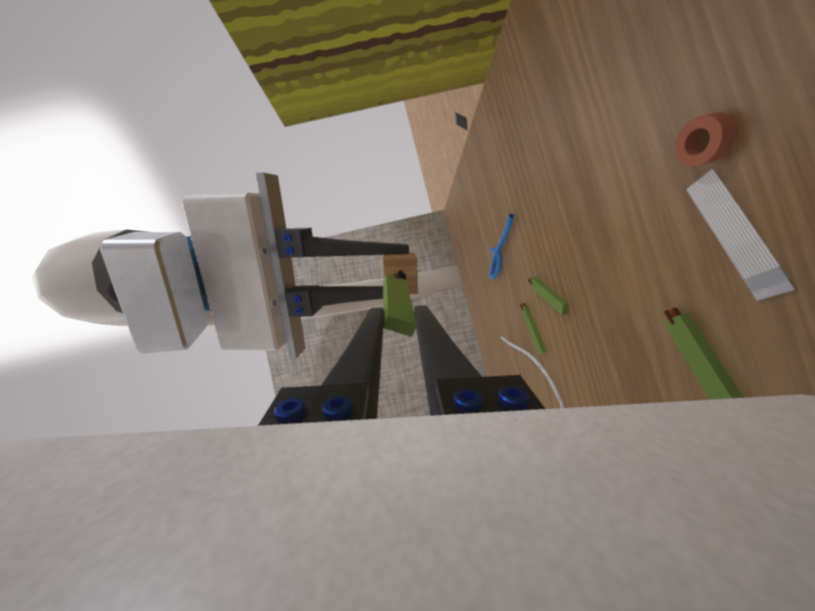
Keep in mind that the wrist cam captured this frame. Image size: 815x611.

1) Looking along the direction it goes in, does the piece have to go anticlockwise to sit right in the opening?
Yes
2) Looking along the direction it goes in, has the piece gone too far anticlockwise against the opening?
No
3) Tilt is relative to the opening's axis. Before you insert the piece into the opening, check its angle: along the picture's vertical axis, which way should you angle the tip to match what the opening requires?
Down
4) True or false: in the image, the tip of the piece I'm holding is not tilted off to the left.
False
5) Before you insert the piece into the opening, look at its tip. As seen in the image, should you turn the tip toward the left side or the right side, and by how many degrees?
The right side, 2 degrees
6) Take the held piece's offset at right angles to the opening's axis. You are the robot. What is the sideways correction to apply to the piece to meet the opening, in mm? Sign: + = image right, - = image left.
+3.9 mm
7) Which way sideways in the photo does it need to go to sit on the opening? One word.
right
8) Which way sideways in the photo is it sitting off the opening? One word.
left
